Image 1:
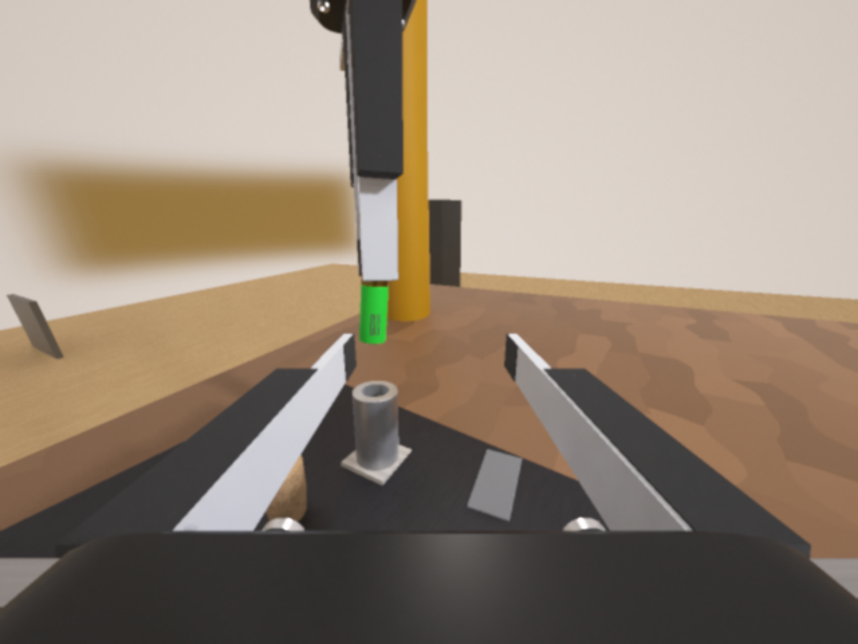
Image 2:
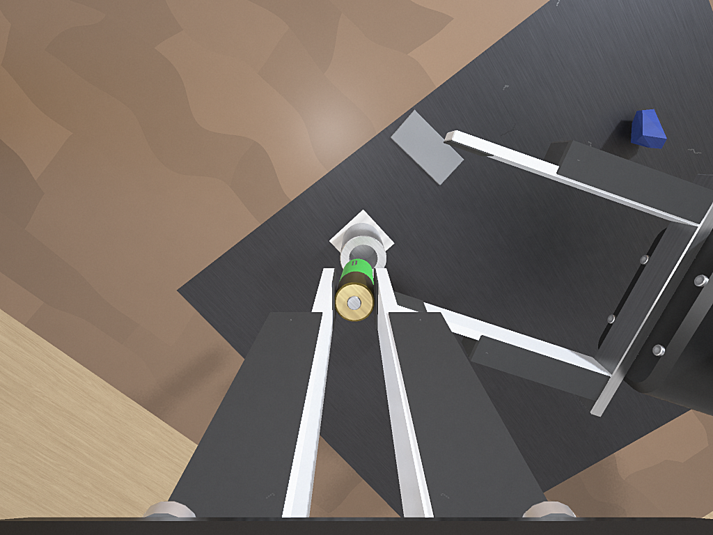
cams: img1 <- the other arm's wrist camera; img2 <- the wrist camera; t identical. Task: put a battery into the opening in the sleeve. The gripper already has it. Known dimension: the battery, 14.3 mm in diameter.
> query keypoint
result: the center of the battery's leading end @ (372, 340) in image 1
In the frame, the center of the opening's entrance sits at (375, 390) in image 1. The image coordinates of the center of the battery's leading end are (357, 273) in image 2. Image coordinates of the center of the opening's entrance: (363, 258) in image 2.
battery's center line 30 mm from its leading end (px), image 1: (374, 285)
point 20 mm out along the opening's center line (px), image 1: (374, 357)
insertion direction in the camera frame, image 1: [-0.02, 0.96, 0.29]
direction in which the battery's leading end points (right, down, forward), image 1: [-0.08, 0.97, 0.23]
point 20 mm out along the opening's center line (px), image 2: (364, 268)
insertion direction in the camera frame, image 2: [0.00, -0.26, 0.96]
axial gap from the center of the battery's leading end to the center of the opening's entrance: 28 mm
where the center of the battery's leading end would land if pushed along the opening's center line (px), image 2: (357, 258)
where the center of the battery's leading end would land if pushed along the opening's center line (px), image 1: (374, 387)
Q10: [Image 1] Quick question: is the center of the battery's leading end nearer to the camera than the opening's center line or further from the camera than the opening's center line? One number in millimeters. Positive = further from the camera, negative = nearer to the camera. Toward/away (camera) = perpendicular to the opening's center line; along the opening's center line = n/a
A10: 3
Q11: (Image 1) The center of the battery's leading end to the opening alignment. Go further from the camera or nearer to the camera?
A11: nearer
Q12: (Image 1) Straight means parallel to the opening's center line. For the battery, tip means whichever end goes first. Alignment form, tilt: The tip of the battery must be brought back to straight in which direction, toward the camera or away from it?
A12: The tip must be brought back 3° away from the camera.
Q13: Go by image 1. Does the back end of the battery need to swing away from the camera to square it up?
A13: No
